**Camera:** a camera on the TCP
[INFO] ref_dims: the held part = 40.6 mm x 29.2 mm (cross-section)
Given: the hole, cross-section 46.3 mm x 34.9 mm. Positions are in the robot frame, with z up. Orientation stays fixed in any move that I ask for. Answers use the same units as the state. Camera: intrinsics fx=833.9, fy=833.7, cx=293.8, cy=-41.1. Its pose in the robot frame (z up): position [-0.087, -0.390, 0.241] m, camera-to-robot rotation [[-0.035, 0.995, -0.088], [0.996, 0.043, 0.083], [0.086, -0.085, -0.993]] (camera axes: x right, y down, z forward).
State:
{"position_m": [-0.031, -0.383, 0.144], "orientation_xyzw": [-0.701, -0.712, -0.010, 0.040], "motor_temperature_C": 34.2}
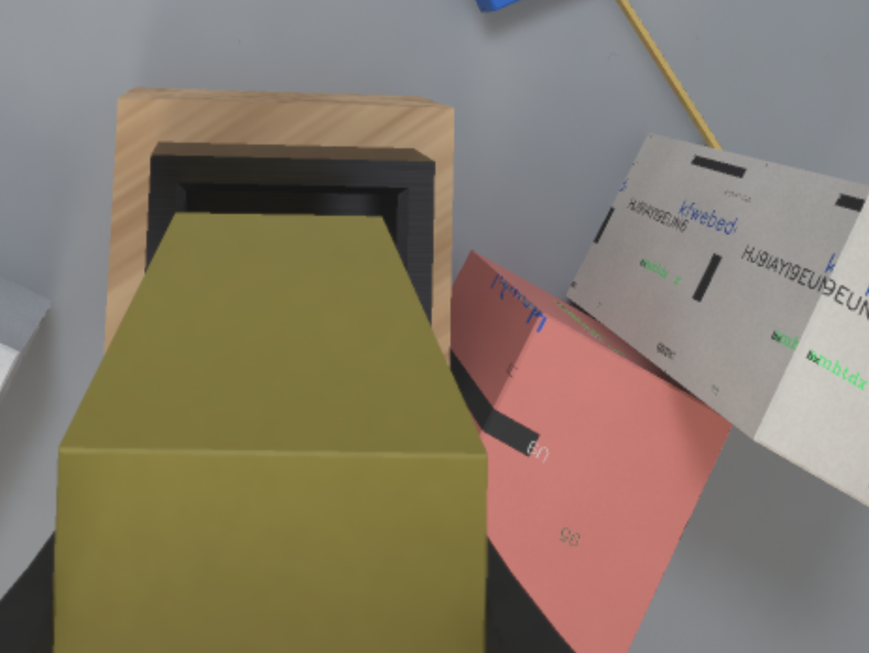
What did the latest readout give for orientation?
[-0.701, -0.712, -0.010, 0.040]
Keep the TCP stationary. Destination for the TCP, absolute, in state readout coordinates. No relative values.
[-0.031, -0.383, 0.144]
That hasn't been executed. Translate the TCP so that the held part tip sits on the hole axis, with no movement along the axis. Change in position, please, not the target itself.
[0.002, 0.004, 0.000]
